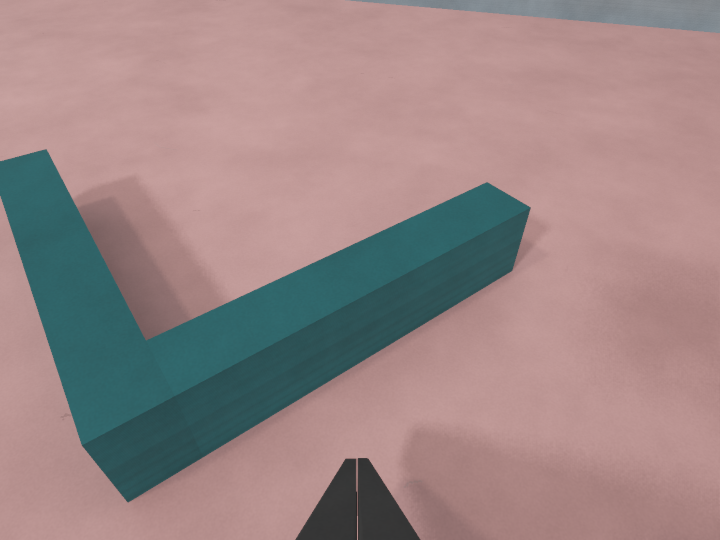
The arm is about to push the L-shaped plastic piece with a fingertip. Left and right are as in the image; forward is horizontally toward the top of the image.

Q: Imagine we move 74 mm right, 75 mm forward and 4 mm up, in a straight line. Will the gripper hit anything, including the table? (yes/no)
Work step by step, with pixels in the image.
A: Path of the gripper's tip: [357, 472] to [563, 262]
Height above the table: 26 mm to 30 mm
Nothing is in the way.
Answer: no

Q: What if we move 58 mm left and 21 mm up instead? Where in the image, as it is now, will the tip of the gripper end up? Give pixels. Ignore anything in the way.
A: [96, 430]

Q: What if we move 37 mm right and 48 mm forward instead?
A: [469, 325]
